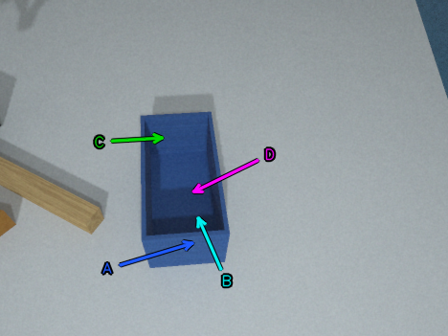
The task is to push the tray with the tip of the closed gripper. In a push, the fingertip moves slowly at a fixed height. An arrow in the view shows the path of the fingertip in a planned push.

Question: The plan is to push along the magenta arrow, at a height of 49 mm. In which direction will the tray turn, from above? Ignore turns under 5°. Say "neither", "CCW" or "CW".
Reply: CW
